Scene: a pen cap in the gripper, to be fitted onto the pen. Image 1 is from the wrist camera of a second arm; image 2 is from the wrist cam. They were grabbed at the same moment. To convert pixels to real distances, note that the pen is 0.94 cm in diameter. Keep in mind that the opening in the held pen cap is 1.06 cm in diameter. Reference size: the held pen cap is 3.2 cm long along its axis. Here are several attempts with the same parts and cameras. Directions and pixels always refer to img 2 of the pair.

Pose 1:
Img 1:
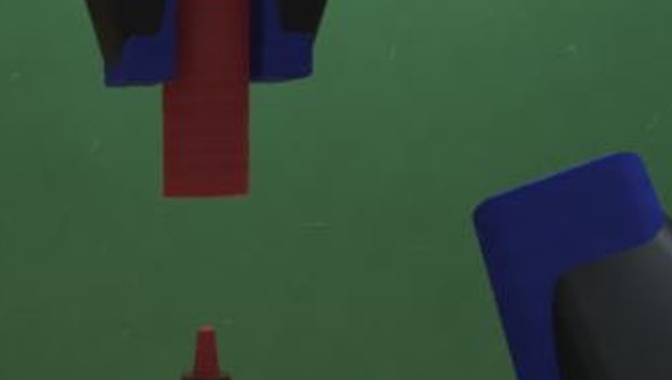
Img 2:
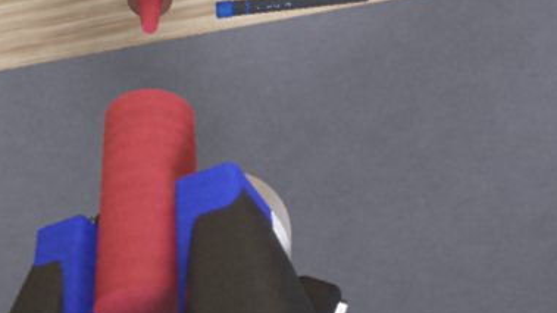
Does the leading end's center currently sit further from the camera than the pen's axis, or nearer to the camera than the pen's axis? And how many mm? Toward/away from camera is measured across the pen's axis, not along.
0.0 mm
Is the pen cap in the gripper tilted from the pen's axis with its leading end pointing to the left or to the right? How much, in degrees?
0°
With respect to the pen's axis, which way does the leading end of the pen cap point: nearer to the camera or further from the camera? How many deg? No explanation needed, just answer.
0°
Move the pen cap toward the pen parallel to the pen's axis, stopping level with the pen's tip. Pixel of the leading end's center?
(149, 27)
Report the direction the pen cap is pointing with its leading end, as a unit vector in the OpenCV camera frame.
[0.00, -0.84, 0.54]

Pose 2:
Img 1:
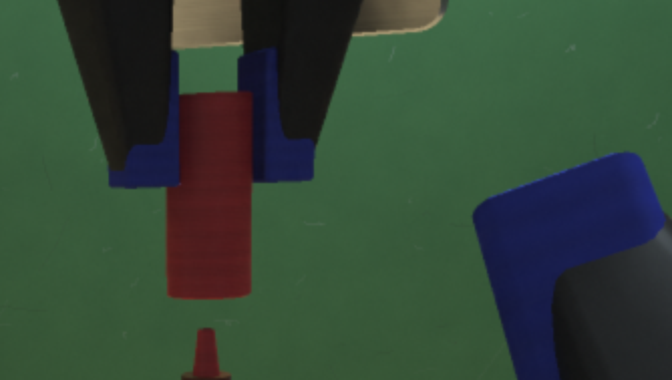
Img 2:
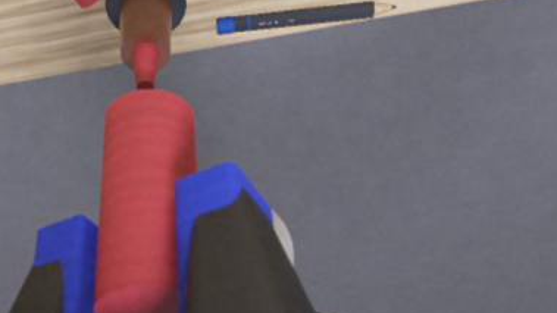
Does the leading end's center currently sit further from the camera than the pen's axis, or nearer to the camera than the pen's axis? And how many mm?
1.3 mm further
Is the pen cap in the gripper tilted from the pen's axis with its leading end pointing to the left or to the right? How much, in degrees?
0°
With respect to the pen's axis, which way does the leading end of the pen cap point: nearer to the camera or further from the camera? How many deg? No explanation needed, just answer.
0°
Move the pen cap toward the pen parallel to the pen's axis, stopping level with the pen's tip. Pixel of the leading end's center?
(149, 93)
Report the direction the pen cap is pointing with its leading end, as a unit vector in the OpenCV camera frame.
[0.00, -0.84, 0.54]

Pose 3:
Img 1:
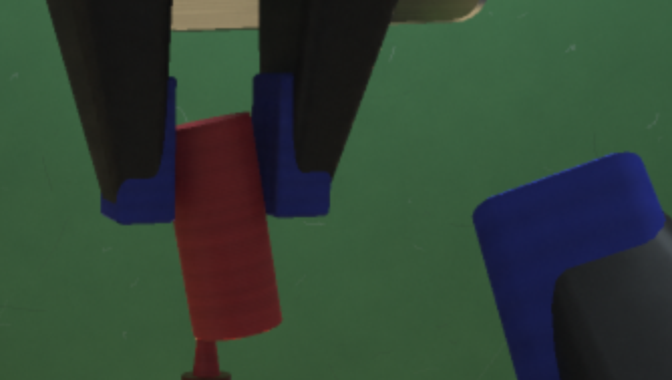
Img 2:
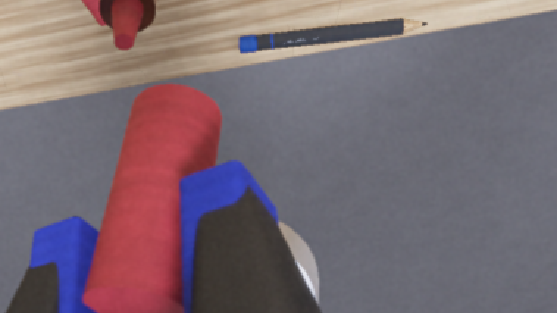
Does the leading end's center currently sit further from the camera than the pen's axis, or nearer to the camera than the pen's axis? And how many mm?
11.2 mm further
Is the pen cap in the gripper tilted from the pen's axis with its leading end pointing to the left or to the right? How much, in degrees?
8° right
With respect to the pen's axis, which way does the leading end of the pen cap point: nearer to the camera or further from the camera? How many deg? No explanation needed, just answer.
7° nearer
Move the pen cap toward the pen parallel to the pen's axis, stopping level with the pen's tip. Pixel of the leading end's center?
(177, 106)
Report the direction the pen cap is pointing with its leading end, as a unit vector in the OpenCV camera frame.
[0.18, -0.86, 0.48]

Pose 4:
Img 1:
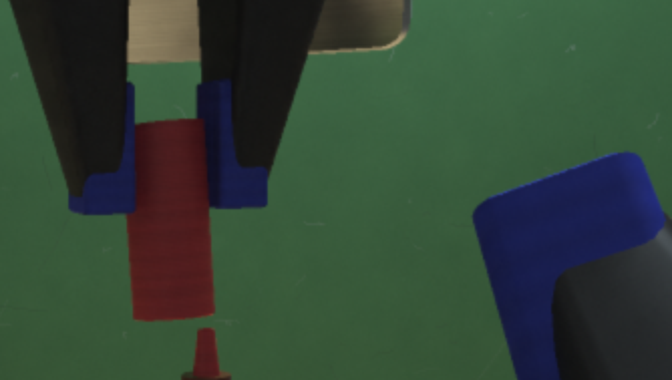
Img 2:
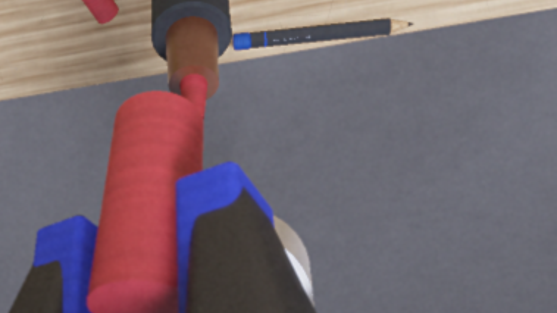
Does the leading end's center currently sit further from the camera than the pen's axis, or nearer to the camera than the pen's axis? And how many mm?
1.2 mm nearer
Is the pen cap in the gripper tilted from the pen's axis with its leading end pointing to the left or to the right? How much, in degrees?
4° right
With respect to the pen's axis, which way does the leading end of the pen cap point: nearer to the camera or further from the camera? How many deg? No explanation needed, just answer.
2° further
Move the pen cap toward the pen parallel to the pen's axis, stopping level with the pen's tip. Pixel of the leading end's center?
(159, 114)
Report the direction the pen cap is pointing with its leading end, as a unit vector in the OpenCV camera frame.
[0.07, -0.82, 0.57]

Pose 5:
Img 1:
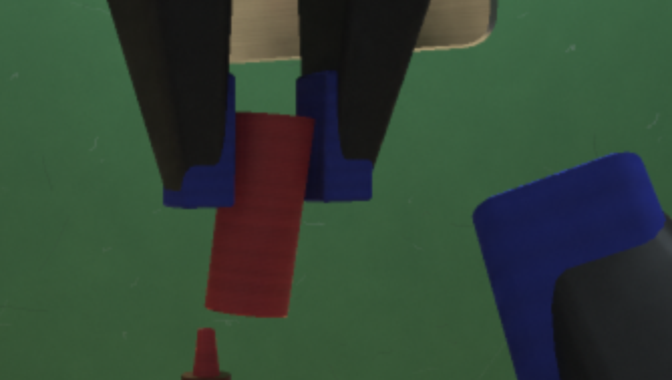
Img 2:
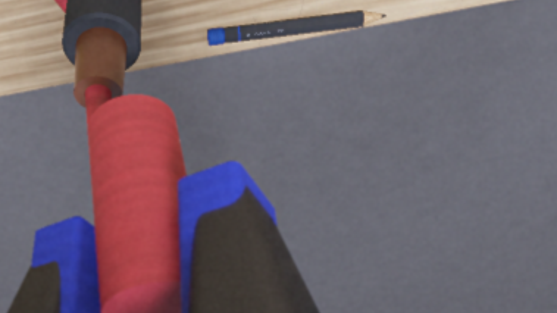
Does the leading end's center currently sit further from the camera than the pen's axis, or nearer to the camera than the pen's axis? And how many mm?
3.7 mm nearer
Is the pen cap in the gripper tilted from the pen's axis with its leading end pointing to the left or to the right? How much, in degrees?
6° left
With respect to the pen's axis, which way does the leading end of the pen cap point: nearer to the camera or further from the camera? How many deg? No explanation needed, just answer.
3° further
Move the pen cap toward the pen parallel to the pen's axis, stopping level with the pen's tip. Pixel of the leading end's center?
(132, 115)
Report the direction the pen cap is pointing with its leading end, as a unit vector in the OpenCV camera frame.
[-0.12, -0.81, 0.57]
